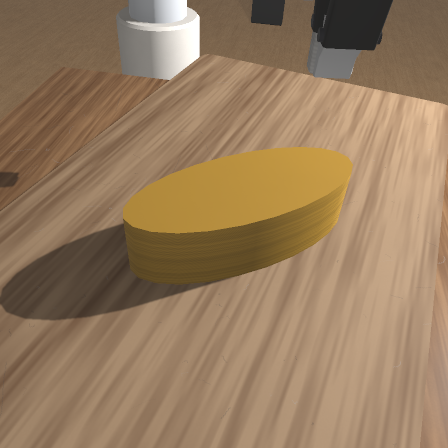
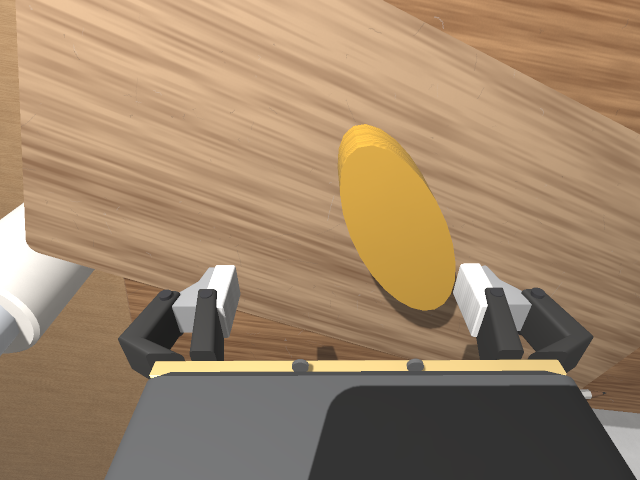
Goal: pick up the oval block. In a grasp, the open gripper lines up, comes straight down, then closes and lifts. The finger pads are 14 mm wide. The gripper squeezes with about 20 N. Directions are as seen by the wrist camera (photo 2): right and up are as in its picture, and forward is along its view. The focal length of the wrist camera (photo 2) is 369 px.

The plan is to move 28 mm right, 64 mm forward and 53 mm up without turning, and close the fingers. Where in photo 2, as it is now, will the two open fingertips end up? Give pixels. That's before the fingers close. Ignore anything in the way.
[309, 179] and [463, 178]

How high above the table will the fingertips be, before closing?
20 mm

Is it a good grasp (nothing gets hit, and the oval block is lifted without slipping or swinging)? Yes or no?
Yes
